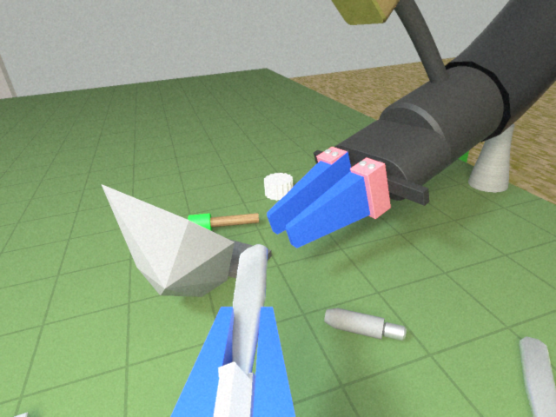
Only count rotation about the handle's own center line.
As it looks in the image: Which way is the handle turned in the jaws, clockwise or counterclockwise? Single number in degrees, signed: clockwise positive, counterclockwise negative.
-28
